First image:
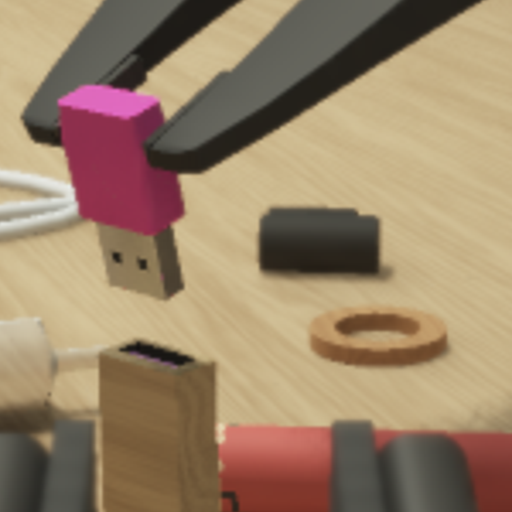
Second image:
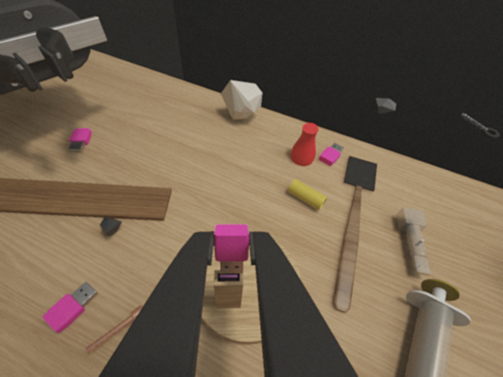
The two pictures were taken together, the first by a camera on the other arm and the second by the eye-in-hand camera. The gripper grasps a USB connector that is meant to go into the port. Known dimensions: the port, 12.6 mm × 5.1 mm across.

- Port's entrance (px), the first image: [156, 354]
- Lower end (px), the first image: [146, 287]
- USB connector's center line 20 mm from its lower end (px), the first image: [122, 167]
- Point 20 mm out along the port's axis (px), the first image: [153, 226]
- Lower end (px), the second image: [231, 270]
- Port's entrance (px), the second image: [228, 277]
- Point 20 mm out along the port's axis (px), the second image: [228, 262]
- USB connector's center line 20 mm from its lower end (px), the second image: [231, 245]
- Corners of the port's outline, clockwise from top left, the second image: [217, 272], [239, 272], [240, 281], [217, 281]
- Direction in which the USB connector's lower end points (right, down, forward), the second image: [-0.04, 0.79, 0.62]
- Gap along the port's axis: 10.2 mm
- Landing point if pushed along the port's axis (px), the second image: [231, 277]
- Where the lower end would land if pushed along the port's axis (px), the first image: [148, 351]

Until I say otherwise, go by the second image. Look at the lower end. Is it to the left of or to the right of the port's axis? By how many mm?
1.7 mm right

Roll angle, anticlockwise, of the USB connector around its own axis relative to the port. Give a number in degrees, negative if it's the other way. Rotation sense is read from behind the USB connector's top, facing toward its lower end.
0.0

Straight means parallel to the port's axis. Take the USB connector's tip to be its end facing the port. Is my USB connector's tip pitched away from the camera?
No.

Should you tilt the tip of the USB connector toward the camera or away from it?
away

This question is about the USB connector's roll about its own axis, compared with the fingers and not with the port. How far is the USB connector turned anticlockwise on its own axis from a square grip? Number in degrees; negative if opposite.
-0.1

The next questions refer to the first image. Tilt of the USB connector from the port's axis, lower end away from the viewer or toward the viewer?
Away

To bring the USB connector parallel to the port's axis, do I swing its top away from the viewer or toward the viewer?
Away
